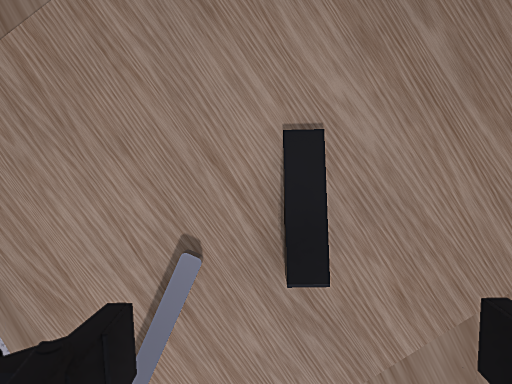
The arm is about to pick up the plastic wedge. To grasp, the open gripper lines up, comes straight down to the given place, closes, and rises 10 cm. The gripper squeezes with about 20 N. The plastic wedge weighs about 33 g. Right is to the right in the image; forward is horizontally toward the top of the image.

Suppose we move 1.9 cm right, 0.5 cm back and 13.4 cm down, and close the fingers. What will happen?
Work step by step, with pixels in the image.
Open fingertips: (238, 235) and (389, 233)
Their height above the table: 2.7 cm
Way in: clear.
Between the pads: nothing. They close 0.6 cm short of it.
Answer: The fingers miss it, and close on air.

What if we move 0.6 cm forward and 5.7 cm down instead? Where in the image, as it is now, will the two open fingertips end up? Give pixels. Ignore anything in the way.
(179, 255) and (402, 251)

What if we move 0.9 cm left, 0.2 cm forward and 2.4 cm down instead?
(130, 296) and (409, 292)

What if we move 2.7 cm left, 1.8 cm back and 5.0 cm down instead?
(108, 318) and (335, 315)

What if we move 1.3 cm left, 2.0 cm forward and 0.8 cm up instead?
(67, 275) and (446, 269)

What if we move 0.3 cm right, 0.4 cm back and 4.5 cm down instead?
(182, 290) and (421, 286)

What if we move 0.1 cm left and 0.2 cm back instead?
(131, 344) and (474, 340)
